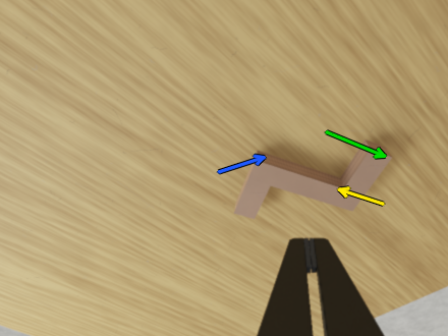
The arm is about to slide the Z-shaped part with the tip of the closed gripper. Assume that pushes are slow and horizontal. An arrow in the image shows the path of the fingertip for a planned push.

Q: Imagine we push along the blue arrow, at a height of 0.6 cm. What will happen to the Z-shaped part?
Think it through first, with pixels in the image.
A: The push goes from [219, 171] to [263, 157].
In the image, it goes mostly right.
The center of mass is at [306, 181].
The push's line passes above the center of mass.
Pushing right, above the center of mass, turns it clockwise.
Answer: It slides, and turns clockwise by about 10° (seen from above).
